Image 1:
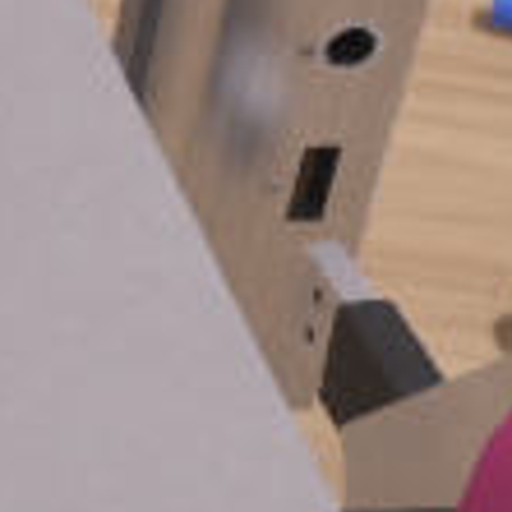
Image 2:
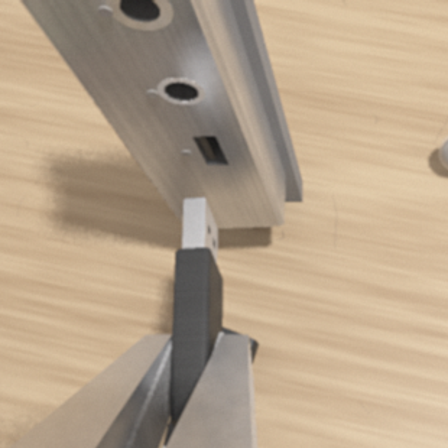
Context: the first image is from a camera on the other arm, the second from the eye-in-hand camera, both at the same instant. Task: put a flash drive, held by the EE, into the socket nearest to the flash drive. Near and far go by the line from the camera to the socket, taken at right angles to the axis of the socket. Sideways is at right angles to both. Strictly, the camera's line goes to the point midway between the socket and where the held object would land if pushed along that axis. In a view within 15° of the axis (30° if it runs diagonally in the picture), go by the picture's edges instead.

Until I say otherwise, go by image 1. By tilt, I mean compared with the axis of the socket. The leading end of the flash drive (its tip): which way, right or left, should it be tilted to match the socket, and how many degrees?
Right, 7°
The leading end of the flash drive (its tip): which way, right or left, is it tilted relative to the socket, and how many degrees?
Left, 7°
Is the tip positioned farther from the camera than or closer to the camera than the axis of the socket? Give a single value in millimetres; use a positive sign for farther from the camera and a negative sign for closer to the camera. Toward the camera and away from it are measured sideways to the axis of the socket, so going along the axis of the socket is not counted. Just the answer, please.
2.6
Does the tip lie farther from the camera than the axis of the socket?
yes
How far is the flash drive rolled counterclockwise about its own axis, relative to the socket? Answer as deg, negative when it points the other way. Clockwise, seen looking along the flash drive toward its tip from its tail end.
-2
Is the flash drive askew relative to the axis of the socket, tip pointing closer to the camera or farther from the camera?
farther
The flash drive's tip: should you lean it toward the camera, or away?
toward
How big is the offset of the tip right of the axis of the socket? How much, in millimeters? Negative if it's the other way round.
-4.7
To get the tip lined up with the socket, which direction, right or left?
right
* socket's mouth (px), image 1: x=313, y=184
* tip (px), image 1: x=312, y=284
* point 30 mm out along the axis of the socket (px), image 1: x=396, y=374
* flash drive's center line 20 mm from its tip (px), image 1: x=383, y=393
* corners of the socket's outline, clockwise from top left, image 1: x=304, y=146, x=342, y=145, x=321, y=220, x=284, y=222
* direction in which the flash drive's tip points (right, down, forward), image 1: [-0.24, -0.42, 0.88]
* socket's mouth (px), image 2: x=211, y=151
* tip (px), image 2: x=201, y=213
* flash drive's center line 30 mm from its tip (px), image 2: x=198, y=345
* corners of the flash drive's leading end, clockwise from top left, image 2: x=183, y=198, x=205, y=196, x=217, y=228, x=197, y=230
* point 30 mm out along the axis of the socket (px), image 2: x=207, y=289
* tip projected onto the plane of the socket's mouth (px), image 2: x=202, y=162
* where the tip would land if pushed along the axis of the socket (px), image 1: x=282, y=212
